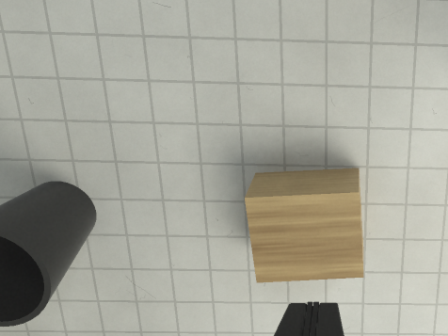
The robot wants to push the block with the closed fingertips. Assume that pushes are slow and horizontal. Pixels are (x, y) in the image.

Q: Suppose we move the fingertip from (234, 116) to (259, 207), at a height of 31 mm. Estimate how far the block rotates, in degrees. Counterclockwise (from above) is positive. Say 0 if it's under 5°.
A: 12
